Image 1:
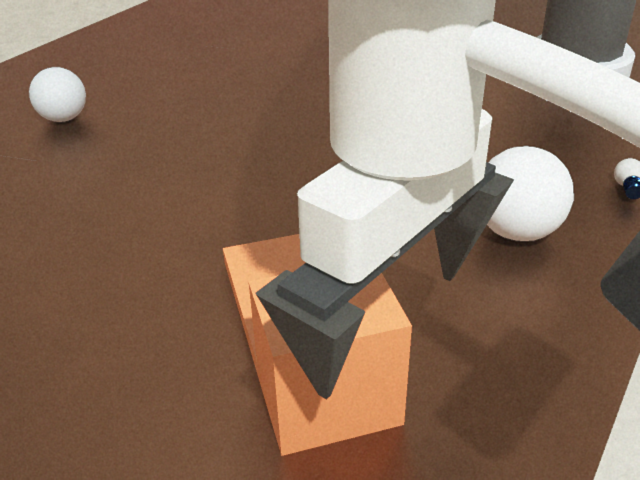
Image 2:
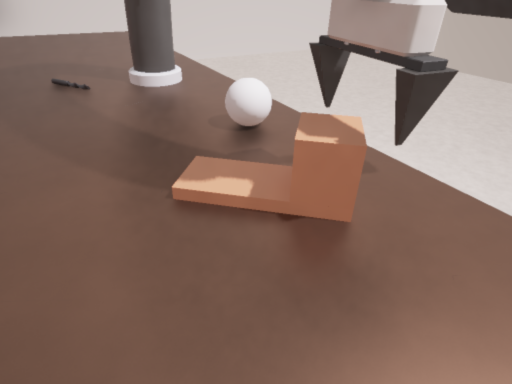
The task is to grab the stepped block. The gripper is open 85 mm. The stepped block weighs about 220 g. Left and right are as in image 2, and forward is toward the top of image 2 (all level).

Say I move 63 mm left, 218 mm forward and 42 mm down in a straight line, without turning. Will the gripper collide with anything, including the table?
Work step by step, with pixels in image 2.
Path of the gripper's tip: (358, 123) to (268, 95)
Height above the table: 60 mm to 18 mm
After 40 mm, a finger hits the stepped block at (361, 121).
Answer: Yes
